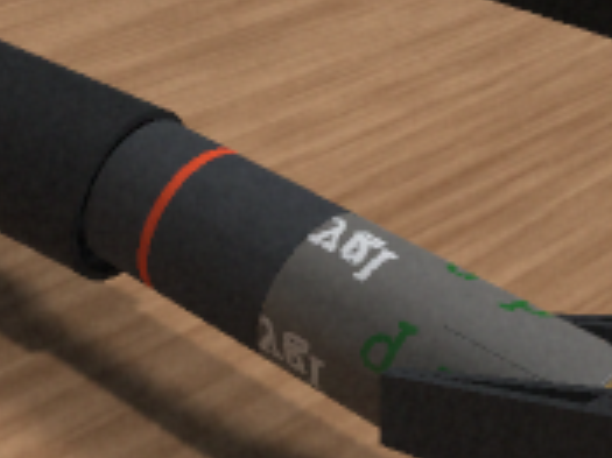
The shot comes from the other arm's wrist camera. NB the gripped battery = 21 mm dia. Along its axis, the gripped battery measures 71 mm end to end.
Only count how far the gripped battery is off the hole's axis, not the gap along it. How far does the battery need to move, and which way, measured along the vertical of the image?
1.2 mm toward the bottom

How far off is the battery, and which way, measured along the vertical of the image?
1.2 mm toward the top

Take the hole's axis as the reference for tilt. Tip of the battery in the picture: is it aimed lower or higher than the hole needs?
higher

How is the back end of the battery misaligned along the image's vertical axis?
Tilted down

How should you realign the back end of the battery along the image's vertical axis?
Tilt it up

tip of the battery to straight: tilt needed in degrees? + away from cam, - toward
-3.6°

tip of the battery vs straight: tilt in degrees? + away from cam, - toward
+3.6°
